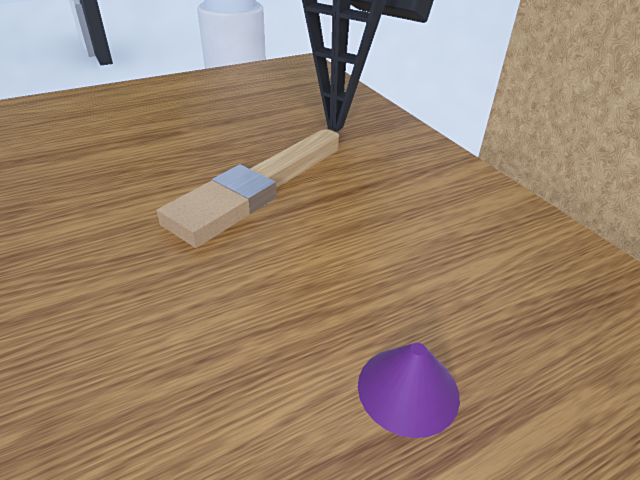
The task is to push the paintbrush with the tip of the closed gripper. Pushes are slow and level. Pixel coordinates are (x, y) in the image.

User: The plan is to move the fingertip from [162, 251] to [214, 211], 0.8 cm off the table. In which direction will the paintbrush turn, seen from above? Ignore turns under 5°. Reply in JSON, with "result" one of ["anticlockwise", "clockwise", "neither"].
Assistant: {"result": "neither"}
